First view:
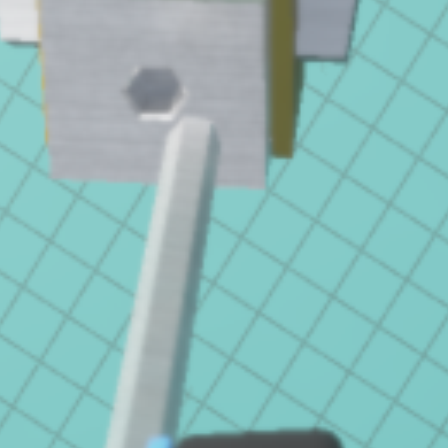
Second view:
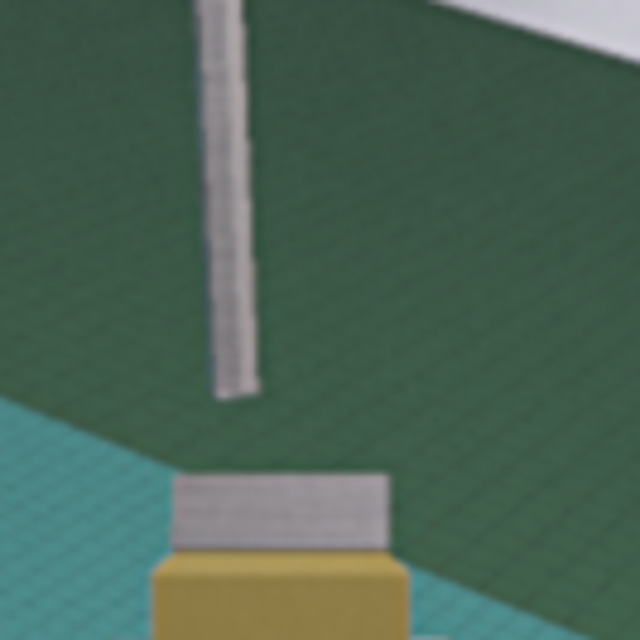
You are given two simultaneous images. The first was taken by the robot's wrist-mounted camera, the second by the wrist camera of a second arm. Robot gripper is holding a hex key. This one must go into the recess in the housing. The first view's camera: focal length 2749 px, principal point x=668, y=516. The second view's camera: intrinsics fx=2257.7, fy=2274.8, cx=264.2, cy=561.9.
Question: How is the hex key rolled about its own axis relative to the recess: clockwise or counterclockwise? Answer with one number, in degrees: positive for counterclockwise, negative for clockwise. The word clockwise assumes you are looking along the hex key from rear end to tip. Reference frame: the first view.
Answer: -10

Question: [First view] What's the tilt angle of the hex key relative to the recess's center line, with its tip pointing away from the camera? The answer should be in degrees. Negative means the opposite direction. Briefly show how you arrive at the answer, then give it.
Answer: If it were straight, the hex key would be seen about 30° from end-on
It's seen about 21° from end-on
Its rear end leans 30 - 21 = 9° towards the camera, so its tip points away from the camera
So: 9
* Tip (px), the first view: x=195, y=138
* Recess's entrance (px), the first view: x=155, y=93
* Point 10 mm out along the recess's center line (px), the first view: x=139, y=160
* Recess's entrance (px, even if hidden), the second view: x=279, y=483
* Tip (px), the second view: x=232, y=395
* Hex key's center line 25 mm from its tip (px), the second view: x=219, y=70
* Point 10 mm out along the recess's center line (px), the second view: x=279, y=356
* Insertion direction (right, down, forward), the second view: [0.00, 1.00, -0.06]
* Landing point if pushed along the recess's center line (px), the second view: x=232, y=483
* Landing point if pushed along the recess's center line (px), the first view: x=204, y=92
